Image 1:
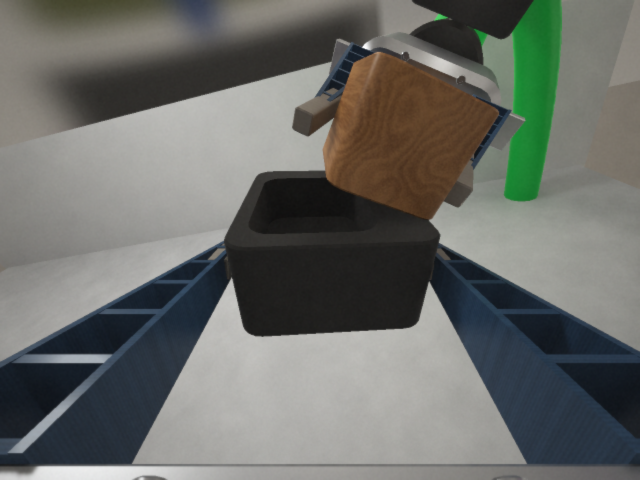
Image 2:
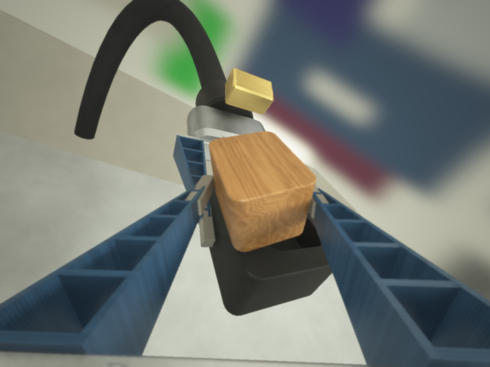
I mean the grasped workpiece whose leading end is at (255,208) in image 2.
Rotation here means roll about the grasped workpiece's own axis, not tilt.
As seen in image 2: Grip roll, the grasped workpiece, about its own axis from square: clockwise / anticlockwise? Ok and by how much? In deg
21 deg anticlockwise
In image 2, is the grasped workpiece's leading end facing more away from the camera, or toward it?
away
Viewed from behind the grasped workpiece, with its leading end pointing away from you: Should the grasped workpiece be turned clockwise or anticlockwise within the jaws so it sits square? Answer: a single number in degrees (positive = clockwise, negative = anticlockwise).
21
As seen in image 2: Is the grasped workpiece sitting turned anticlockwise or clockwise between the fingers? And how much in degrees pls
21 deg anticlockwise
